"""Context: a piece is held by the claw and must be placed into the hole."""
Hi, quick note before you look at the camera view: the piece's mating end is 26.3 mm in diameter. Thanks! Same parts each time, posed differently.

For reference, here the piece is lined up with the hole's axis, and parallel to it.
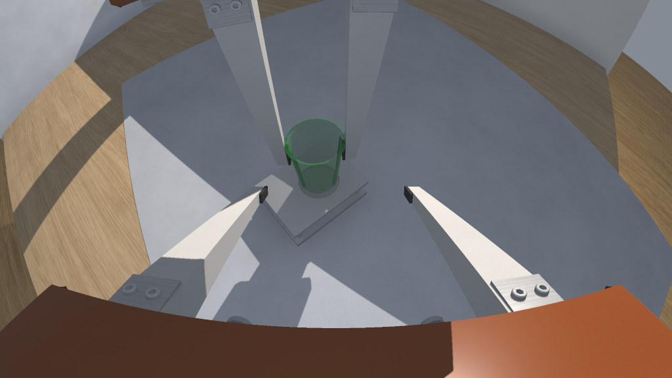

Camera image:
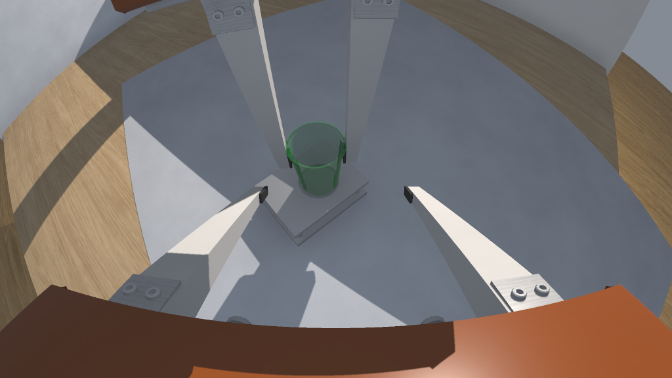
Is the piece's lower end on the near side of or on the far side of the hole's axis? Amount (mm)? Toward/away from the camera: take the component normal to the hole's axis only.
Near side, 0.4 mm
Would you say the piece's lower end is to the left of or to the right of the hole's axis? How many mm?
Right, 0.5 mm
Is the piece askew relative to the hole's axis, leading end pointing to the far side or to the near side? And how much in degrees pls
Near side, 0.2°
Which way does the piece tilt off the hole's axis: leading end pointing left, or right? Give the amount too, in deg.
0.0°
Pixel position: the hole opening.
(318, 180)
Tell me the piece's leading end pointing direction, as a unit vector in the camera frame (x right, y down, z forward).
[0.01, 0.52, 0.86]

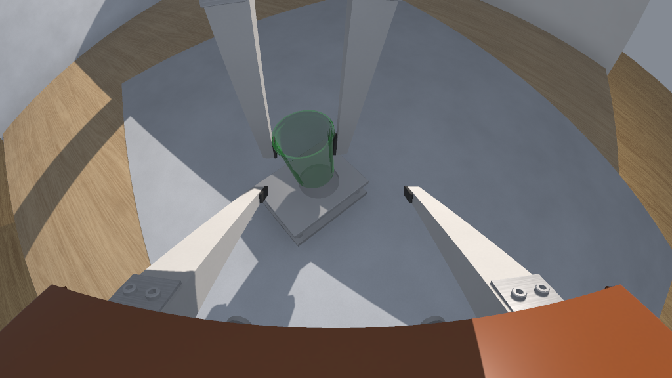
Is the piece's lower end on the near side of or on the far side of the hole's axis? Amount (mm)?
Near side, 0.7 mm
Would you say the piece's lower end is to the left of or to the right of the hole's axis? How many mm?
Left, 2.4 mm
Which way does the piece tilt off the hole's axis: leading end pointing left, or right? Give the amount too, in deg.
Right, 5.9°
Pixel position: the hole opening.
(318, 180)
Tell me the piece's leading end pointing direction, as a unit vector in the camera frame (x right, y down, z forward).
[0.11, 0.50, 0.86]

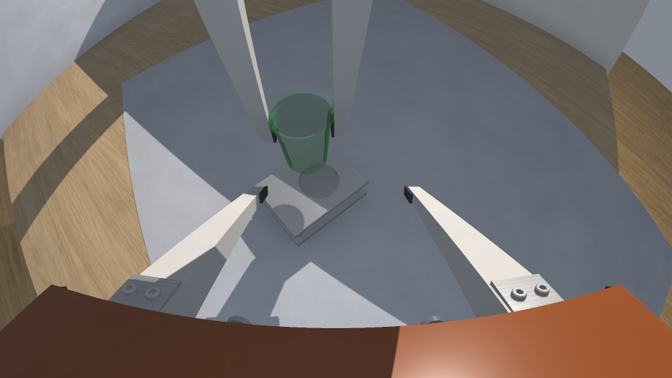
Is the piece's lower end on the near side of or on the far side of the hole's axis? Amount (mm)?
Far side, 4.2 mm
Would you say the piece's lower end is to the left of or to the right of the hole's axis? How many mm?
Left, 5.9 mm
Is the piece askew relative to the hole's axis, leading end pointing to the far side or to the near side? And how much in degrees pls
0.0°
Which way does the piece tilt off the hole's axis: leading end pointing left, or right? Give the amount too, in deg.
0.0°
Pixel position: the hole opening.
(318, 180)
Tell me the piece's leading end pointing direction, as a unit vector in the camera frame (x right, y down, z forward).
[0.01, 0.51, 0.86]
